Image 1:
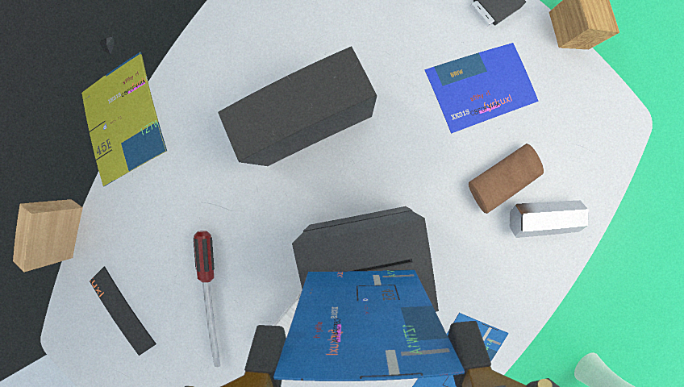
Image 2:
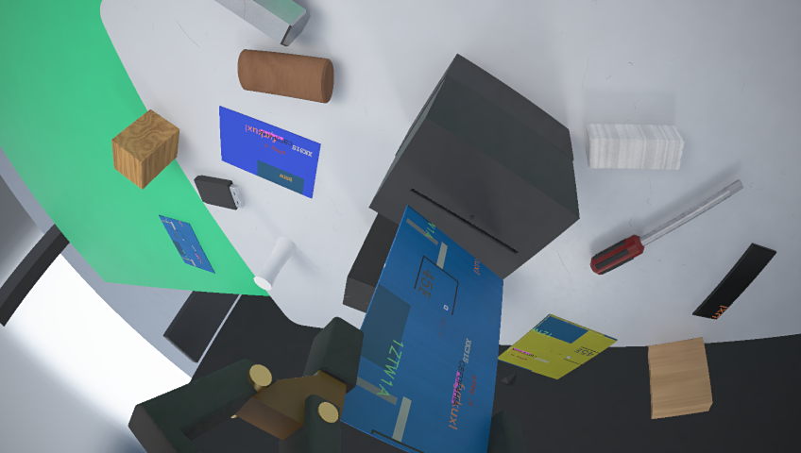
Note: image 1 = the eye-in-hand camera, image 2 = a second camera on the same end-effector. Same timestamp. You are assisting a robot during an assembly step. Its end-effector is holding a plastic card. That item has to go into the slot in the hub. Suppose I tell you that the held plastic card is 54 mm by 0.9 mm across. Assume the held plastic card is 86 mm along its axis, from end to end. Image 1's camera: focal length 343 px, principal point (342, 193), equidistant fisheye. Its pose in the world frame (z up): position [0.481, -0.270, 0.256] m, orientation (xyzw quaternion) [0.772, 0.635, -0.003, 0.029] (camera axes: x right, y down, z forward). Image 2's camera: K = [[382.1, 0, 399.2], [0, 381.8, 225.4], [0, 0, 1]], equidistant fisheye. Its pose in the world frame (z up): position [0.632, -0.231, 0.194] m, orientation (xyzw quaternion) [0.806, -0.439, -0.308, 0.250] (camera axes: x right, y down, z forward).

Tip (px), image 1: (361, 271)
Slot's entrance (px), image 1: (361, 270)
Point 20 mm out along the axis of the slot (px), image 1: (362, 281)
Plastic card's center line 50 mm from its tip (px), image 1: (365, 319)
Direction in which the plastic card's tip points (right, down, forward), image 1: [0.02, -0.14, 0.99]
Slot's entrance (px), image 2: (466, 222)
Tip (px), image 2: (458, 245)
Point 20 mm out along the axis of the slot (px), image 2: (458, 257)
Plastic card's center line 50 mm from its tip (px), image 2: (438, 348)
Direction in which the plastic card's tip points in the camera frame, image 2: [0.23, -0.62, 0.75]
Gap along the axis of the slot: 11.8 mm
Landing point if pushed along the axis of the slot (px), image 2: (463, 225)
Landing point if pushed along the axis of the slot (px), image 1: (361, 266)

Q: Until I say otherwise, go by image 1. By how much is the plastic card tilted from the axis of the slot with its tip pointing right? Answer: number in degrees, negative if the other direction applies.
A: -1

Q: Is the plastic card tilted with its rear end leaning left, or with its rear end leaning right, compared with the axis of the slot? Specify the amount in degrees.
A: Right, 1 deg

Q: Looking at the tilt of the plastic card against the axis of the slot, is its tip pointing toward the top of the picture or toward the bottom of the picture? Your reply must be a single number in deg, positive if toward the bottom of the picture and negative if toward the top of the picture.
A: -6

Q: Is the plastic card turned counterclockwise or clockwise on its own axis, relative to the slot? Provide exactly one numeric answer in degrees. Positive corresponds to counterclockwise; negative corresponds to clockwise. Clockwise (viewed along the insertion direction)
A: -10

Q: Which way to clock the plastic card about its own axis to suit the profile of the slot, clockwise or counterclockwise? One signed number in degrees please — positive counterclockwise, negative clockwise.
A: 10

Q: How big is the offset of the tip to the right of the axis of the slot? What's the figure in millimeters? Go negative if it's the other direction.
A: -0.3

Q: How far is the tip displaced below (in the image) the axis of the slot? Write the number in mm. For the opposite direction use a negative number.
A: -2.5

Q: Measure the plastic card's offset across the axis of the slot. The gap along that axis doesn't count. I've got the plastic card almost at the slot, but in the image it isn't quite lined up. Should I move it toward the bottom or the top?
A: bottom

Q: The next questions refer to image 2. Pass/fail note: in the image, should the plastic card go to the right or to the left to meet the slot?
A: To the right

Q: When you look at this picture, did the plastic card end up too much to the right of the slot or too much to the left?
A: left
